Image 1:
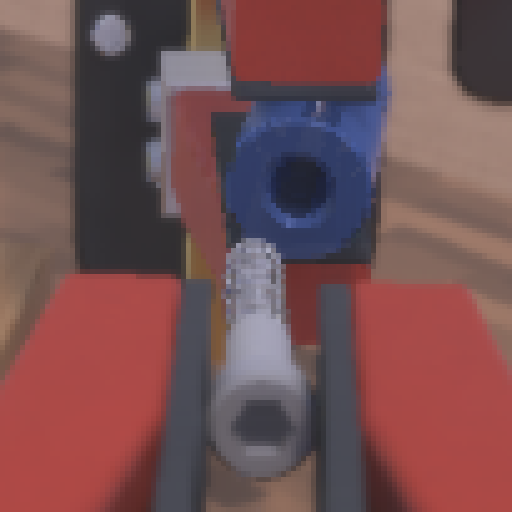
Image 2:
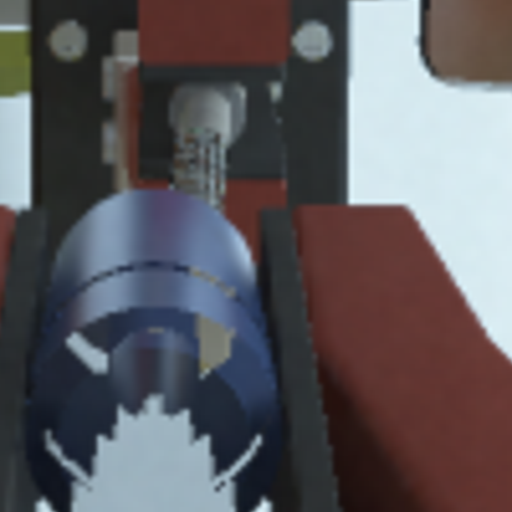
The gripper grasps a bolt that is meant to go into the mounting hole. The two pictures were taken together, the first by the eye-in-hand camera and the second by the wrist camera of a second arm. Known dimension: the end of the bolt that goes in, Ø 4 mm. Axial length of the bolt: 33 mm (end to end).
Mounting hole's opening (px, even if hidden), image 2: [153, 287]
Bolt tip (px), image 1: [253, 267]
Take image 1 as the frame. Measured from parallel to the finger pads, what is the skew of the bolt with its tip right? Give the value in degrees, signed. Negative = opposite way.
-2
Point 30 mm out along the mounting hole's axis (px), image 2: [153, 198]
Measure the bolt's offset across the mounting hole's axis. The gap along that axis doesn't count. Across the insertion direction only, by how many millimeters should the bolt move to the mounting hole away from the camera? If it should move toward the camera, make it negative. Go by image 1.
+2.4 mm
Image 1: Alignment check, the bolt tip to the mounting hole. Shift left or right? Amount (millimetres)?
Right, 1.6 mm
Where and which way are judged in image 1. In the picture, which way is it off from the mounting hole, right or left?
left
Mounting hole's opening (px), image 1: [298, 191]
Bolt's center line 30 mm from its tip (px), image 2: [207, 111]
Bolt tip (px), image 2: [192, 218]
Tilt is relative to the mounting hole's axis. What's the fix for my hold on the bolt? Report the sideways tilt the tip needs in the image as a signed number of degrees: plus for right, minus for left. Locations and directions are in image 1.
5°
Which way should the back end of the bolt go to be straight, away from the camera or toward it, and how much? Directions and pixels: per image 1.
Away from the camera, 5 degrees.
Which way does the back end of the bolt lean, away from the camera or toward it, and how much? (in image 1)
Toward the camera, 5 degrees.
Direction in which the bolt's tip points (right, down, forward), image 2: [-0.06, 0.26, -0.96]
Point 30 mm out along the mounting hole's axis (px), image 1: [262, 319]
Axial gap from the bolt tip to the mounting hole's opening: 27.2 mm
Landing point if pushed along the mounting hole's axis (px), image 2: [199, 303]
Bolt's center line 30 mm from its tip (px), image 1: [261, 411]
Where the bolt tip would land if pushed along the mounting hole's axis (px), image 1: [287, 157]
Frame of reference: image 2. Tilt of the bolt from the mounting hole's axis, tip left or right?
Left
